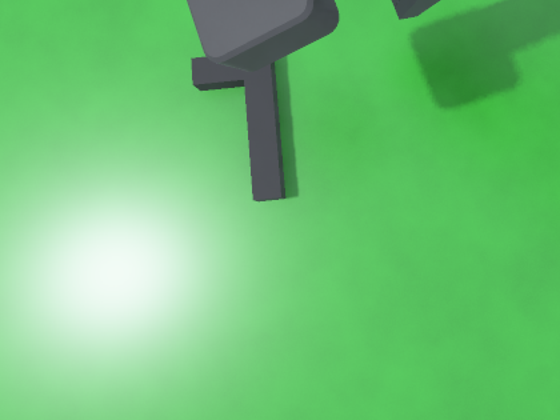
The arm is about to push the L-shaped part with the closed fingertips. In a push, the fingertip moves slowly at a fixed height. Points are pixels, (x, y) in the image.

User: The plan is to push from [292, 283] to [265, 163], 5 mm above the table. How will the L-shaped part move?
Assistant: It slides along with almost no turn.

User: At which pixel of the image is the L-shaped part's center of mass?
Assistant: [252, 112]

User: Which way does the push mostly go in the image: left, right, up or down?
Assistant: up
